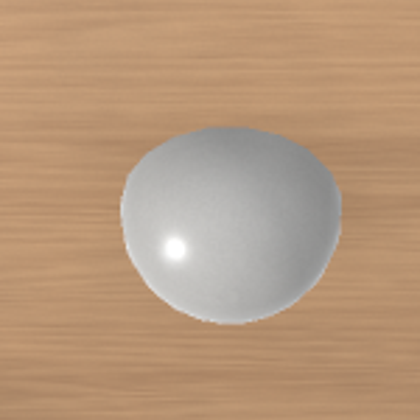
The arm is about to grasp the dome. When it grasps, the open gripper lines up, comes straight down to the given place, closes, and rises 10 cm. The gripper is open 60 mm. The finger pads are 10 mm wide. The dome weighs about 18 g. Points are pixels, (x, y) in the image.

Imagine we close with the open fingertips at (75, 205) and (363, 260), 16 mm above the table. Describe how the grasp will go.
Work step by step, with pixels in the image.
Way in: clear.
The fingers overlap it by 8 mm from their tips.
They meet a corner or a slope.
That's too steep for friction to hold.
Answer: It slips out of the fingers as they lift.
